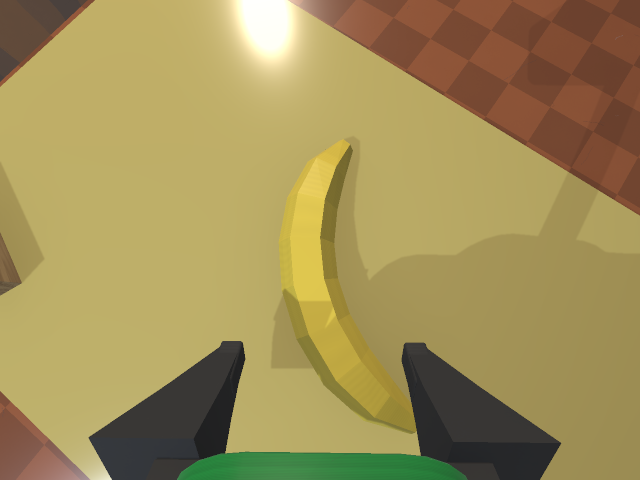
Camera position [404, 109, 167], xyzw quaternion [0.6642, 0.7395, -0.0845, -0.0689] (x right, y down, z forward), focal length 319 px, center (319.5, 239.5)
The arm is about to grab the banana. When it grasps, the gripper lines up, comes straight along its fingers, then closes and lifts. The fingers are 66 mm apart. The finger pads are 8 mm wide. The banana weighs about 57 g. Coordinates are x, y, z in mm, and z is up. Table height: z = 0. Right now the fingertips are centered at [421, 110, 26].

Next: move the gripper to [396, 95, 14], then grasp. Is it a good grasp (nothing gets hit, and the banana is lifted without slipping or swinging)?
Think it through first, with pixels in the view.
Open fingertips: [227, 288] and [366, 289]
Their height above the table: 14 mm
Way in: clear.
The fingers overlap it by 17 mm from their tips.
Width at the pads: 28 mm
Once gripped, the pads press on it about 20° from head-on.
Weight: about 57 g
Center of mass: [326, 281]
The pads can hold that.
Answer: Yes
